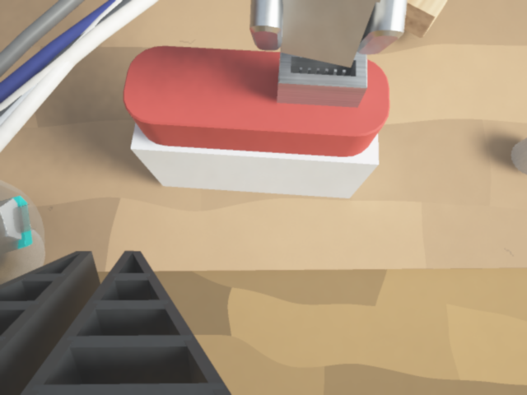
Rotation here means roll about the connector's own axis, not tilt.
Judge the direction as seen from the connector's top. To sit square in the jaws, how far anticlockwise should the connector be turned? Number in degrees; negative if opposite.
11
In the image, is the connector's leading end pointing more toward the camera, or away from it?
away
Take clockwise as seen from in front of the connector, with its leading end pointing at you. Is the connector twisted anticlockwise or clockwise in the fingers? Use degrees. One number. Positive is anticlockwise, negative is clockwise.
11
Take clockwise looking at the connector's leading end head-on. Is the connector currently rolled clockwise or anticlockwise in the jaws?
anticlockwise
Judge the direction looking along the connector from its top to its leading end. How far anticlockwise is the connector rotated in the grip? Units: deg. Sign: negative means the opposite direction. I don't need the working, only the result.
-11
